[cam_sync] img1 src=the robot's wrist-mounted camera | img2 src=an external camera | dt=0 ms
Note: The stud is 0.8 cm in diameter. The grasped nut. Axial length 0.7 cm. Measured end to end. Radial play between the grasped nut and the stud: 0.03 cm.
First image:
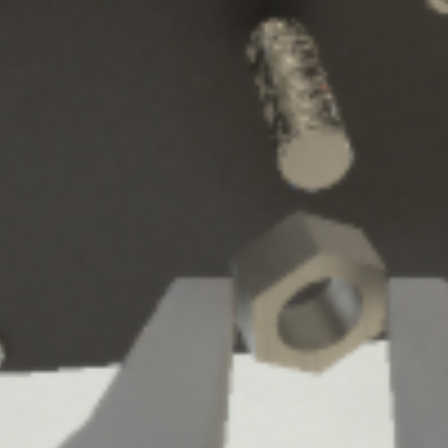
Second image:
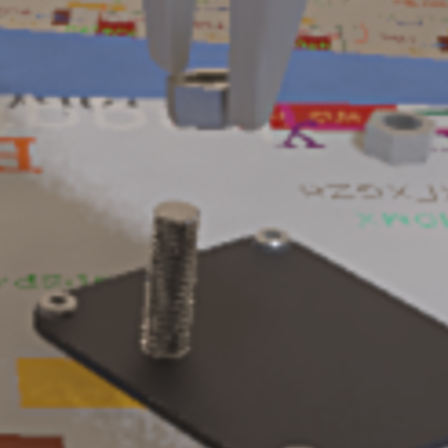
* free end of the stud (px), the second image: [177, 210]
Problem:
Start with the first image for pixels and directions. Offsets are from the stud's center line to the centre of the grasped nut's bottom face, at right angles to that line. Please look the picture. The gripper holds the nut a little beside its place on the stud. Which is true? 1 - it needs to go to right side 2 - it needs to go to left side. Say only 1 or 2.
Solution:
1
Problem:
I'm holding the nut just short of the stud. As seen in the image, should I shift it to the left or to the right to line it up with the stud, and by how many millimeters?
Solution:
To the right, 5.1 mm
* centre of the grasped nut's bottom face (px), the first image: [295, 271]
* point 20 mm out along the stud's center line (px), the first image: [351, 274]
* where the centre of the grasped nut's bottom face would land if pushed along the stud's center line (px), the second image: [201, 220]
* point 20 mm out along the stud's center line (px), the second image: [187, 97]
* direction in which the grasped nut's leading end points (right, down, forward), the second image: [0.05, 0.93, 0.38]
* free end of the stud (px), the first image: [316, 160]
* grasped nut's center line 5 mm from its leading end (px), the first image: [313, 303]
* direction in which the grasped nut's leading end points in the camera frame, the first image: [-0.35, -0.59, 0.73]
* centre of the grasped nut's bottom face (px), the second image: [211, 119]
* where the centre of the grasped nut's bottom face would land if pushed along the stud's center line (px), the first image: [269, 171]
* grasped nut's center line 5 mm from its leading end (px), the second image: [210, 89]
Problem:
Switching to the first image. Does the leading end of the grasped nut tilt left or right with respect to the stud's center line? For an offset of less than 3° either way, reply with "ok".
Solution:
left
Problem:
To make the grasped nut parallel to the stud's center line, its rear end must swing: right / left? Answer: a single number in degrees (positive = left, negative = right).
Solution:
10.1
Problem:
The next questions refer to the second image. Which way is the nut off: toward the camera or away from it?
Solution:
Toward the camera, 3.0 mm.
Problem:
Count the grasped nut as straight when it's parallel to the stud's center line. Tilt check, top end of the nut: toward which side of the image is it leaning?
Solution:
Left
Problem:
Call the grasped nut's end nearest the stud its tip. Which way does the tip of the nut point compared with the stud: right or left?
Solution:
Right
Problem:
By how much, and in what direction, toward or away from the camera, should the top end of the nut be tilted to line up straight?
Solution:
8.8° toward the camera
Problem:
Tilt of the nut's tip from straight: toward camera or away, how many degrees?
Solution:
Toward, 8.8°
